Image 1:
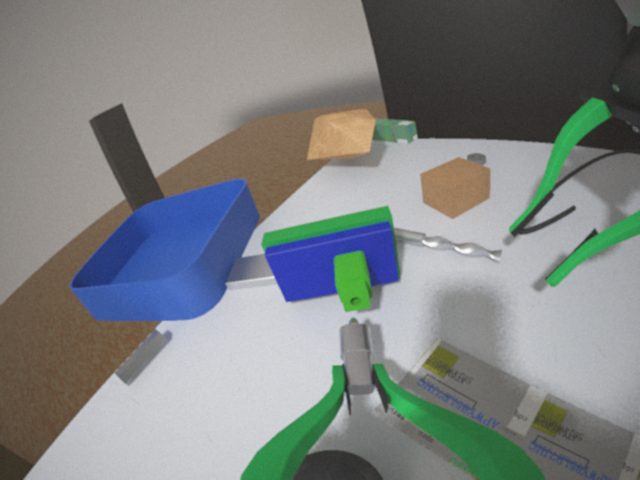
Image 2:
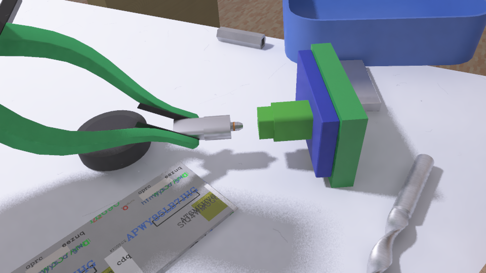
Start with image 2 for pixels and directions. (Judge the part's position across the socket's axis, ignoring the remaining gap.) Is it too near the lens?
No
